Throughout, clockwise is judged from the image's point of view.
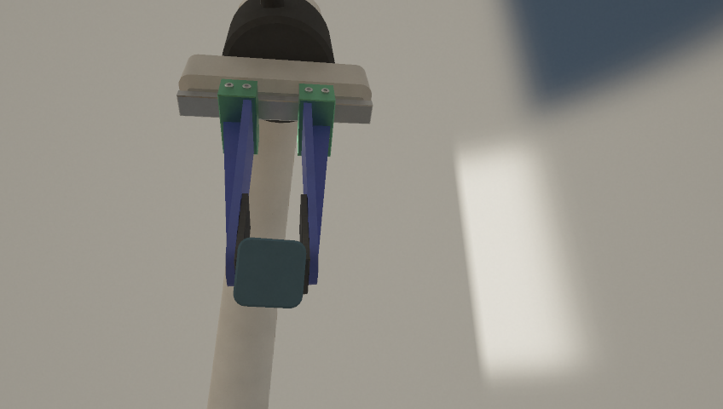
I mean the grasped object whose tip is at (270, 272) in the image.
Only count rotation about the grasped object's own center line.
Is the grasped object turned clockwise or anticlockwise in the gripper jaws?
Clockwise
